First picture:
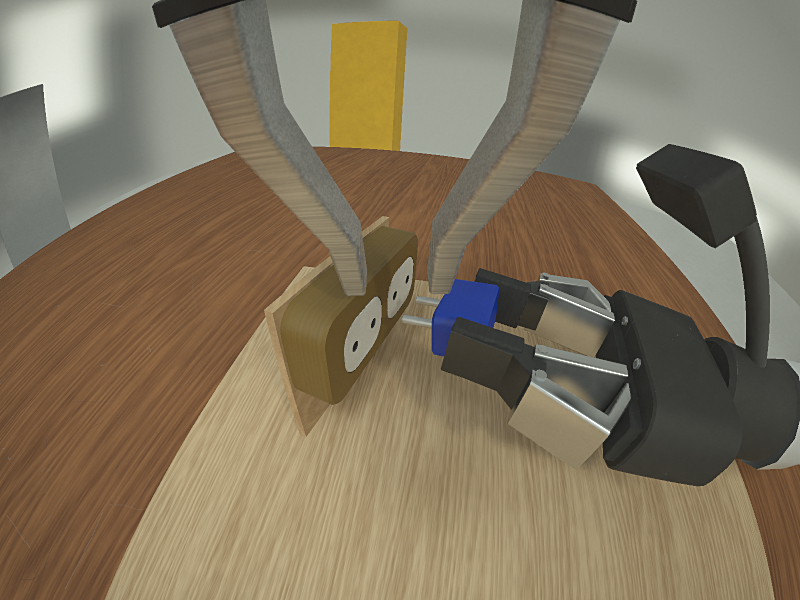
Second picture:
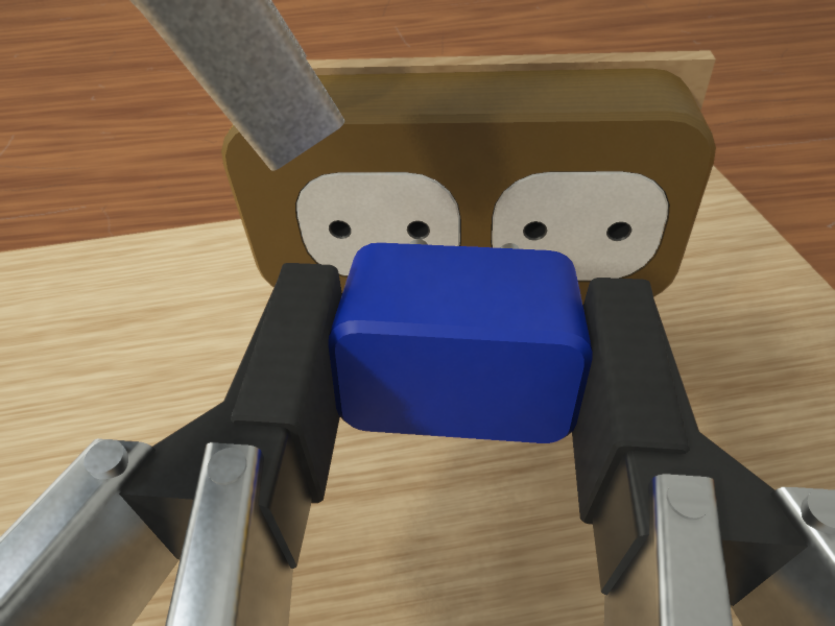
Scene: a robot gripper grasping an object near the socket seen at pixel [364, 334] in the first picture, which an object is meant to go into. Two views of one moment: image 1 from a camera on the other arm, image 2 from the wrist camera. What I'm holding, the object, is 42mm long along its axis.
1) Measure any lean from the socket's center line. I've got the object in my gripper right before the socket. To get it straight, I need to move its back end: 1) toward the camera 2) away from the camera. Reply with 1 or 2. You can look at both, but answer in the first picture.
2
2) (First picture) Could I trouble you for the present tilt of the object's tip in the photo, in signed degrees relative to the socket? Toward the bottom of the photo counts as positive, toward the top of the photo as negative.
+5°
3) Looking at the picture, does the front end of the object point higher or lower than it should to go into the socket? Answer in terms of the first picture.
lower
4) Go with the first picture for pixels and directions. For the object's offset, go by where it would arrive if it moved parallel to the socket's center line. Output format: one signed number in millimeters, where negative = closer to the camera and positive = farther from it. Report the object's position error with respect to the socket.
11.1
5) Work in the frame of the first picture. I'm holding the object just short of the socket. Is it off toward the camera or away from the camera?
It's off away from the camera.
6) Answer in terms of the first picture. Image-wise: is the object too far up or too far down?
Too far up
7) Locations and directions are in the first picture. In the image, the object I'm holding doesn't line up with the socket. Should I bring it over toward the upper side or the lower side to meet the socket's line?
lower
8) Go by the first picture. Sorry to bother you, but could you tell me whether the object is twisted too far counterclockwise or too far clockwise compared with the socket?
Clockwise
